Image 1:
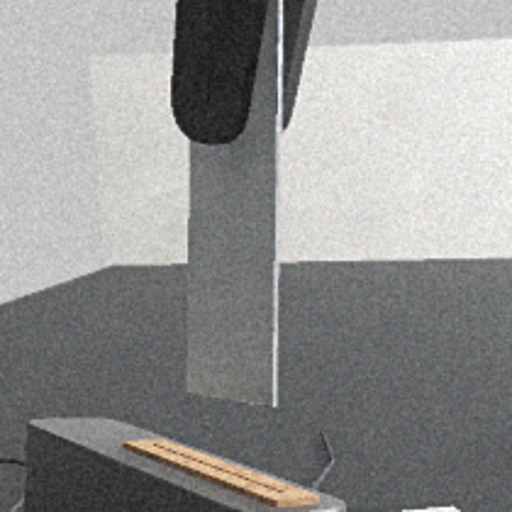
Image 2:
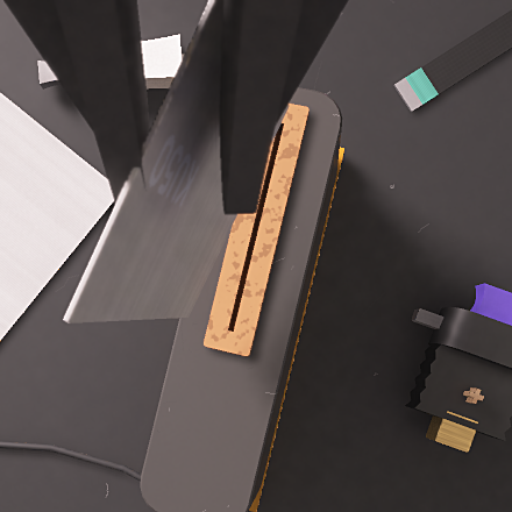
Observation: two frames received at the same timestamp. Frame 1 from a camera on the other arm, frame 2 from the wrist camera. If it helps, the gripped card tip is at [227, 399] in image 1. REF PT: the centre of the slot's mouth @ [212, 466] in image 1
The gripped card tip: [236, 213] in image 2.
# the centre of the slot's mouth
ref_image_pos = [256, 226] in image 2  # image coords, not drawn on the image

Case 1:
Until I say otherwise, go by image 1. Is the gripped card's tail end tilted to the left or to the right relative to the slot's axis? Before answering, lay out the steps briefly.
Tip at [227, 399]
50 mm back along its center line: [229, 182]
If it were straight, that would be at [243, 181]
The difference has a component of 13.5 px to the left
At about 4.38 px/mm, that's 13.5 / 4.38 = 3.1 mm
Its tail end leans asin(3.1 / 50) = 4° that way, so its tip points to the right
=> left
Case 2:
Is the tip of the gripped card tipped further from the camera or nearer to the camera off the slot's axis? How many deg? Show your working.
If it were straight, the gripped card would be seen about 82° from end-on
It's seen about 87° from end-on
Its tail end leans 87 - 82 = 5° further from the camera, so its tip points nearer to the camera
=> 5° nearer
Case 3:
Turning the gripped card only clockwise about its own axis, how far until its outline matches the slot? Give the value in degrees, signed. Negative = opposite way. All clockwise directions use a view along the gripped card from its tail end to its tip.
-13
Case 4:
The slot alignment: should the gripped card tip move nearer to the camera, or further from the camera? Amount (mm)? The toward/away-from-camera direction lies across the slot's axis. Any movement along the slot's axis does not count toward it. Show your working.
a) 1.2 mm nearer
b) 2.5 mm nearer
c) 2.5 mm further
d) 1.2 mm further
Image 1: tip at [227, 399], slot at [212, 466]
Image 2: tip at [236, 213], slot at [256, 226]
Let g be the gap along the axis, d the offset away from image 1's camera, and s the offset to the right in image 1
s ≈ 2.3 mm
In image 1 it looks 15.9 mm out along the axis: 0.98 g + 0.2 d = 15.9
In image 2 it looks -3.2 mm across the axis (right is positive): -0.93 d - 0.38 s = -3.2
Solving: g = 15.7 mm, d = 2.5 mm
=> b
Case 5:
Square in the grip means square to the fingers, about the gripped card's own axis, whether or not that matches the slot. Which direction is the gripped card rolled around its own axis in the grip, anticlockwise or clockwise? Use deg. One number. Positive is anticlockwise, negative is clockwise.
-28
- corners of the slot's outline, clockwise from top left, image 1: [152, 445], [157, 444], [283, 491], [277, 491]
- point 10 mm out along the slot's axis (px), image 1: [215, 424]
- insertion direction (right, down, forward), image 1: [-0.08, 0.98, 0.17]
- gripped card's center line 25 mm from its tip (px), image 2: [221, 197]
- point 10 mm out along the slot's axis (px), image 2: [252, 218]
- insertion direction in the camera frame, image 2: [0.15, 0.05, 0.99]
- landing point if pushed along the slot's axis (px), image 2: [242, 227]
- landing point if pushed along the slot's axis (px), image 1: [222, 464]
